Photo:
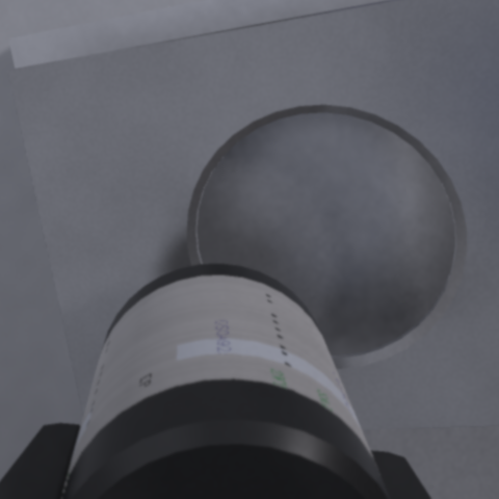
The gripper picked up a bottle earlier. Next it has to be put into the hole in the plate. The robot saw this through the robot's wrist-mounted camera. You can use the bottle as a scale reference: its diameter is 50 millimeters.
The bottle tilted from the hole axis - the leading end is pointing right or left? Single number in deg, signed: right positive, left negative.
-13
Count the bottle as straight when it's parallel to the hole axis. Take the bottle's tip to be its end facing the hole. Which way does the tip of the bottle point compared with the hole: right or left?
Left
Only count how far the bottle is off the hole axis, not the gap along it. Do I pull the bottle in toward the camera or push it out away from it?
Pull it in toward the camera, 29.9 mm.
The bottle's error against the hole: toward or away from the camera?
Away
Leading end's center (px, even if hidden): (213, 365)
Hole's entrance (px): (320, 241)
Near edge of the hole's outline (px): (353, 117)
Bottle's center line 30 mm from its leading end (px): (219, 459)
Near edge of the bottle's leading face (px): (235, 270)
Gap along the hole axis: 1.38 cm
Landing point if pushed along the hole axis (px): (224, 335)
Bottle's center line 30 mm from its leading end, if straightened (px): (180, 455)
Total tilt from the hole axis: 13°
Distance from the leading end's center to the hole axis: 3.42 cm
